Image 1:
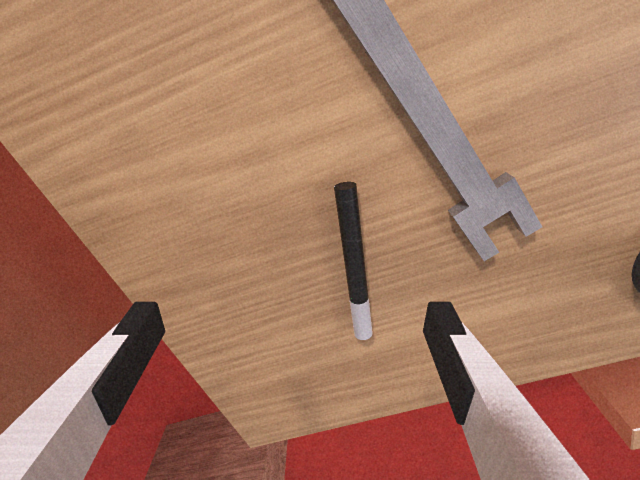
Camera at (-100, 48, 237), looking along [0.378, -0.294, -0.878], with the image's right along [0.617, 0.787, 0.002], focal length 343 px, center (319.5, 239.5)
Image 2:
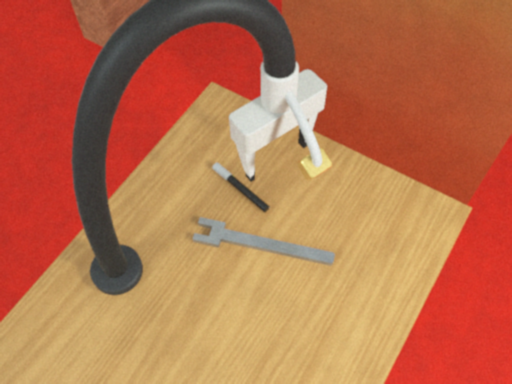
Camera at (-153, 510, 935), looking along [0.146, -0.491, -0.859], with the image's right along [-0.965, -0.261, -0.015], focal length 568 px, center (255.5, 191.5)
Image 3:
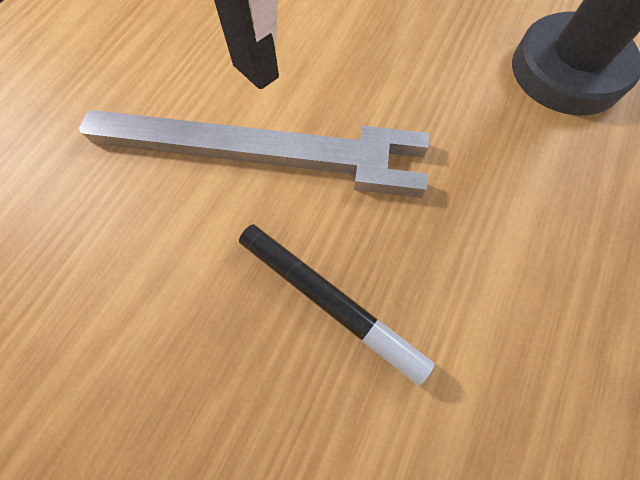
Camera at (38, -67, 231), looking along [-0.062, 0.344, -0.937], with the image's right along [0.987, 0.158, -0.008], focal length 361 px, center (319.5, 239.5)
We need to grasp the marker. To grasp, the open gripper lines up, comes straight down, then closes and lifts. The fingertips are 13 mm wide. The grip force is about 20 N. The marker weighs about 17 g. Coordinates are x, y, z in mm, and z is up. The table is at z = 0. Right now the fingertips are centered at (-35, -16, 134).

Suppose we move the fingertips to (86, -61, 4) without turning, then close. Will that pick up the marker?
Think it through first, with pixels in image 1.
Open fingertips: (294, 324) and (409, 324)
Their height above the table: 4 mm
Way in: clear.
The fingers overlap it by 12 mm from their tips.
Width at the pads: 16 mm
Once gripped, the pads press on it head-on.
Weight: about 17 g
Center of mass: (355, 268), 64 mm horizontally from the middle of where it's gripped
The pads can hold that.
Answer: Yes
